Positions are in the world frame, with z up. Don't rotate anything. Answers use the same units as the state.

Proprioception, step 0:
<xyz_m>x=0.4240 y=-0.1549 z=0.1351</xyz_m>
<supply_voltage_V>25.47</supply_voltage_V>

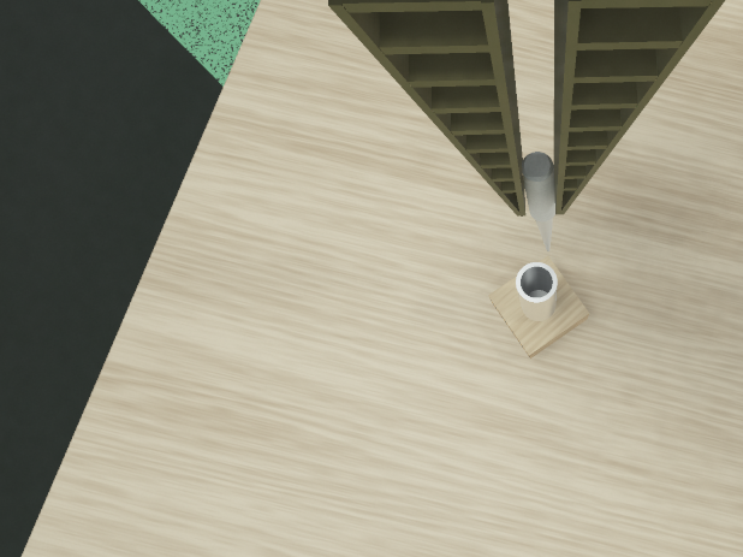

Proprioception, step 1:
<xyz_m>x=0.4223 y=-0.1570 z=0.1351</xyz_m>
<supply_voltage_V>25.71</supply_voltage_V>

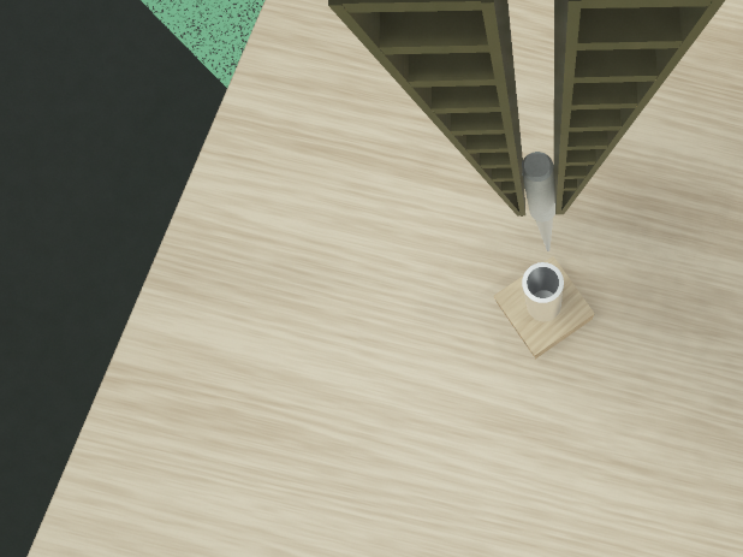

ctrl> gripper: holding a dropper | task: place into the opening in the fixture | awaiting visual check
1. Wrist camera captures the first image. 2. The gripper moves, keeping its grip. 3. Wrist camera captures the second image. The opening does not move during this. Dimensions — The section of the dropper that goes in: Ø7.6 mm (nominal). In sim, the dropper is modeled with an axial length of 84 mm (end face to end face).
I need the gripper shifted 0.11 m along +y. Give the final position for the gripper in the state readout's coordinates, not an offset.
x=0.4223 y=-0.0470 z=0.1351
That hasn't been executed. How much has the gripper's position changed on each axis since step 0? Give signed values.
x=-0.0017 y=-0.0021 z=0.0000
